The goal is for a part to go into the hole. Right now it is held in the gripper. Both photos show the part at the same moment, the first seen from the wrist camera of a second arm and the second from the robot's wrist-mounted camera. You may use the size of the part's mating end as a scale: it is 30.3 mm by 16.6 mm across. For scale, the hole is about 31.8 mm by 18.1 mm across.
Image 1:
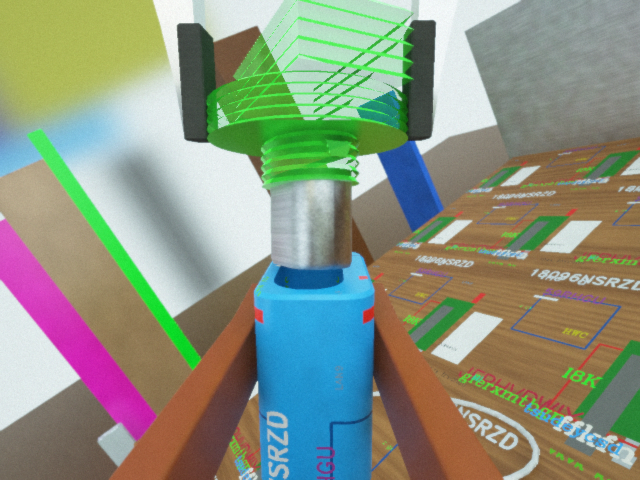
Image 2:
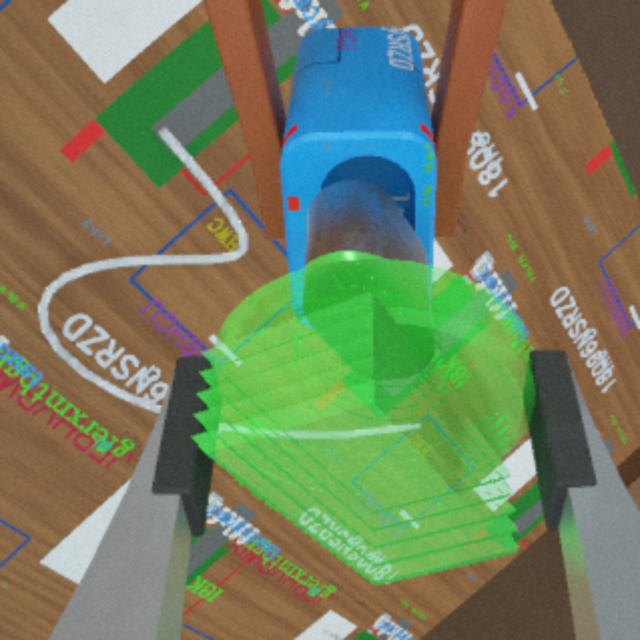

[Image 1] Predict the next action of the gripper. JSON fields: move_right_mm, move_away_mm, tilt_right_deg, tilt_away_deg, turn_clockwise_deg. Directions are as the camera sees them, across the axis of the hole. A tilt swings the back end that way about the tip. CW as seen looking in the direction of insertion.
{"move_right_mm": 0.1, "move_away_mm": -0.3, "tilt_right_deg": 0, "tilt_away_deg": -8, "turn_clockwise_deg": 26}
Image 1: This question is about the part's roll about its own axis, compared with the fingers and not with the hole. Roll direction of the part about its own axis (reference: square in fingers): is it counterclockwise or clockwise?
Counterclockwise
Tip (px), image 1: (309, 264)
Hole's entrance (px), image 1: (310, 272)
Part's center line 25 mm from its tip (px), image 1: (308, 172)
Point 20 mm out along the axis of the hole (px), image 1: (309, 199)
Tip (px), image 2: (369, 233)
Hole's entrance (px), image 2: (368, 226)
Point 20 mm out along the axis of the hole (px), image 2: (369, 291)
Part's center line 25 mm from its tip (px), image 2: (371, 333)
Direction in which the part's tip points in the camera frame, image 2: [-0.03, -0.78, 0.63]
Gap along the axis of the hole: 2.1 mm
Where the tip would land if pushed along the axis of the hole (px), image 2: (369, 227)
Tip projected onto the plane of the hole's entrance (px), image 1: (309, 271)
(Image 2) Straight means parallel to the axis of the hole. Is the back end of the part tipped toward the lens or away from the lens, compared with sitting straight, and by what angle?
Away from the lens, 8°
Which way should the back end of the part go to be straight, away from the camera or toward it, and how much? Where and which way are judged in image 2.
Toward the camera, 8 degrees.
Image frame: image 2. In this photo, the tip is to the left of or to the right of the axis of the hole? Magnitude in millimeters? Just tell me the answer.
0.2 mm right
